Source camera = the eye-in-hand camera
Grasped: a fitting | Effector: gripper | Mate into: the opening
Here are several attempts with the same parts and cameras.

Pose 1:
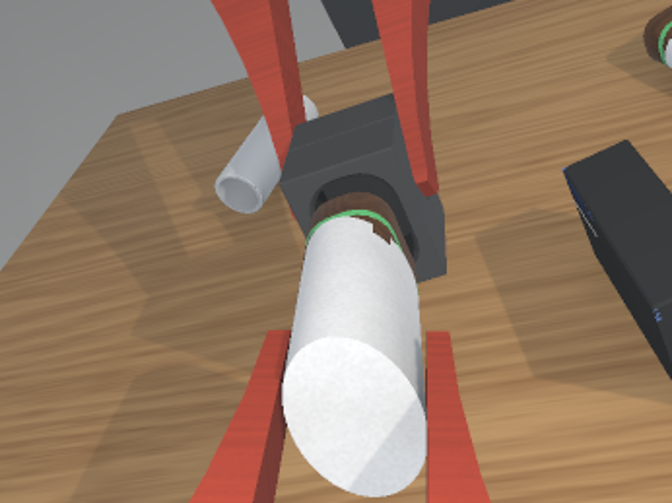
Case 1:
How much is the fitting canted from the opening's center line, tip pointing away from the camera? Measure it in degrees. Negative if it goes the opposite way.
6
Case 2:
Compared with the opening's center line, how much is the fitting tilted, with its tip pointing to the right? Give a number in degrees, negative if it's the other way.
-2
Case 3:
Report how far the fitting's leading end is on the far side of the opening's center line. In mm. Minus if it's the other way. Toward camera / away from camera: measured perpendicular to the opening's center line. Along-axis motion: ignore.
-10
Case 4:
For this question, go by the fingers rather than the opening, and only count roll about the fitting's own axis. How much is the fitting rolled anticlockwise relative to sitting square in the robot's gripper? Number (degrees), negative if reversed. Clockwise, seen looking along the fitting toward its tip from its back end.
21
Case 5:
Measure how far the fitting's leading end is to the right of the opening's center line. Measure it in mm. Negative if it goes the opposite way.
0
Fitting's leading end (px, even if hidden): [363, 249]
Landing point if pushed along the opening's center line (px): [369, 192]
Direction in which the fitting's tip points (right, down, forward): [-0.07, -0.36, 0.93]

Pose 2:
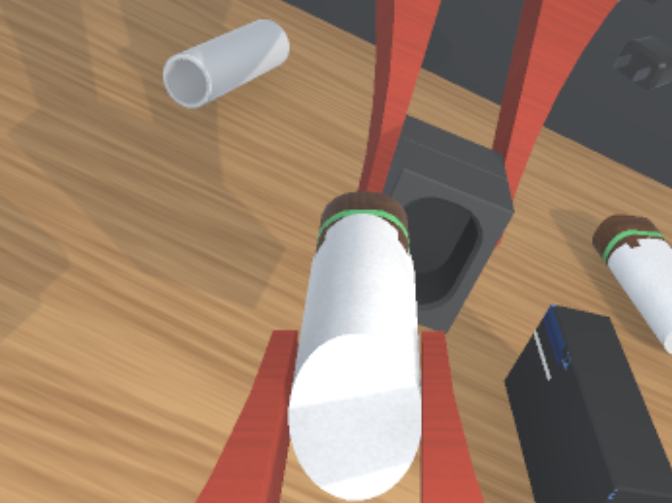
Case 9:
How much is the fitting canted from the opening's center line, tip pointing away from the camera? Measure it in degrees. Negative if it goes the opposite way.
4
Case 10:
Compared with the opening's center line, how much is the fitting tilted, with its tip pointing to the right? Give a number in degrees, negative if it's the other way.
-1
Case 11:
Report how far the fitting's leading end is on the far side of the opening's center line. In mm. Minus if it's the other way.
-12
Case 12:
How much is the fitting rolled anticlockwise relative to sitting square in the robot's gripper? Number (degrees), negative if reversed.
0
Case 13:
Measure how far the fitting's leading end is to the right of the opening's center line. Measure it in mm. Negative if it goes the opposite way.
-12
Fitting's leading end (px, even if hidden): [364, 248]
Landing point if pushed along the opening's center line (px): [368, 205]
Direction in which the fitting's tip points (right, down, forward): [-0.07, -0.37, 0.93]

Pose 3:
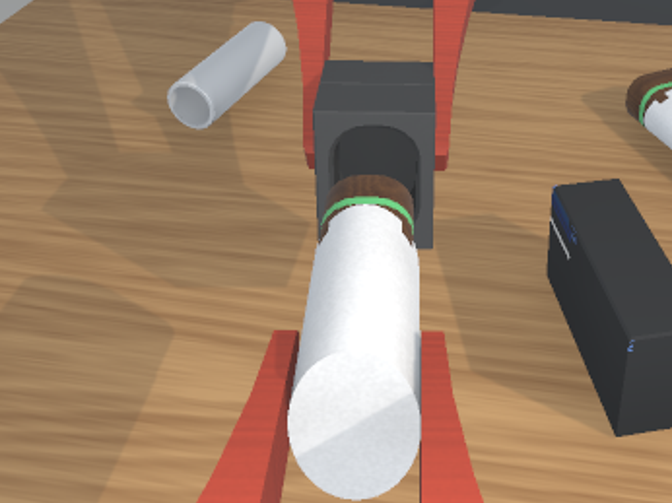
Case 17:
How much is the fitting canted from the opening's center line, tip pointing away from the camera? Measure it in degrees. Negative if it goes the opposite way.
-1
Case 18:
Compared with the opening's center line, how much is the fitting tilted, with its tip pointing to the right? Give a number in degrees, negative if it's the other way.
0
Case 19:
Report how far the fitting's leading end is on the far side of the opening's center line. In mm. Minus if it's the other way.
-5
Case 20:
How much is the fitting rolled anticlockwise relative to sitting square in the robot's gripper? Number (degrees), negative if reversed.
0
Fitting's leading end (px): [370, 229]
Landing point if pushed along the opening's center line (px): [376, 163]
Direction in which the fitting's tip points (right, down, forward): [-0.04, -0.47, 0.88]

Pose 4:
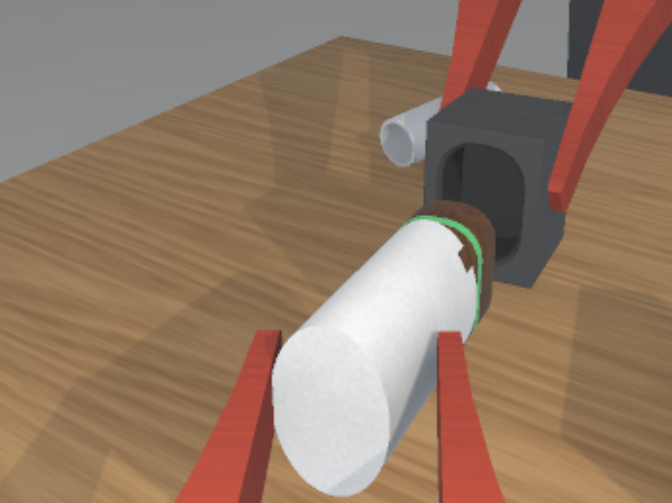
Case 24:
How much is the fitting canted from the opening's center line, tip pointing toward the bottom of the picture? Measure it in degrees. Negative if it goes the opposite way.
0
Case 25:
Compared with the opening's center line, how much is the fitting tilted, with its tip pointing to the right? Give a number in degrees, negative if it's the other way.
-1
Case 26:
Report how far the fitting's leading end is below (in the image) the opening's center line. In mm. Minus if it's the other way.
1
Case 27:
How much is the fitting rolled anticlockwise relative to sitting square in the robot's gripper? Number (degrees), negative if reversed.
-1
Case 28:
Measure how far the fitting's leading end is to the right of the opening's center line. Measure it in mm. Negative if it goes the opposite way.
4
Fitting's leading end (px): [454, 259]
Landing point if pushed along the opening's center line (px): [494, 212]
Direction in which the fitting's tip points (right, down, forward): [0.34, -0.32, 0.88]

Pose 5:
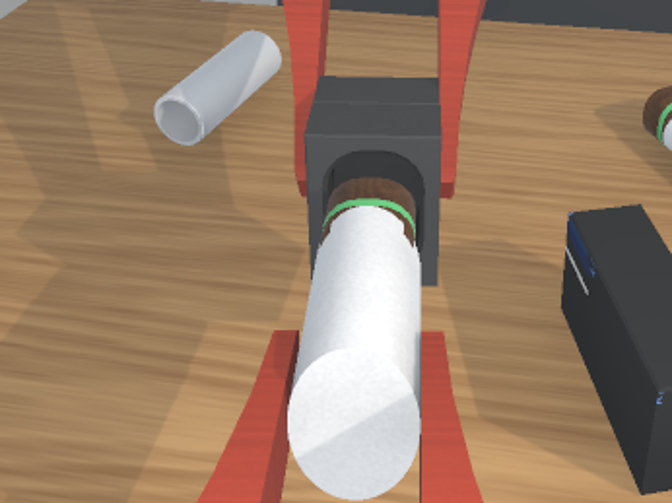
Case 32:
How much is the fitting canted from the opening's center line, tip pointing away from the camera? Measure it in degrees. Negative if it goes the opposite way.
0
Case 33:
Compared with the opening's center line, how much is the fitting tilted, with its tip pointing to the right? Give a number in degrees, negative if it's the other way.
0
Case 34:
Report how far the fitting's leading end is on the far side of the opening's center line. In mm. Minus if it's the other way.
0
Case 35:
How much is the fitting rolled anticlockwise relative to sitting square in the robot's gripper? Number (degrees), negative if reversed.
0
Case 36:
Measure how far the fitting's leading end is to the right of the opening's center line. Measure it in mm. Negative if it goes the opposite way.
0
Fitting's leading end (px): [372, 232]
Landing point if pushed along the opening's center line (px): [373, 214]
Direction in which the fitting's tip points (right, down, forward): [-0.03, -0.45, 0.89]
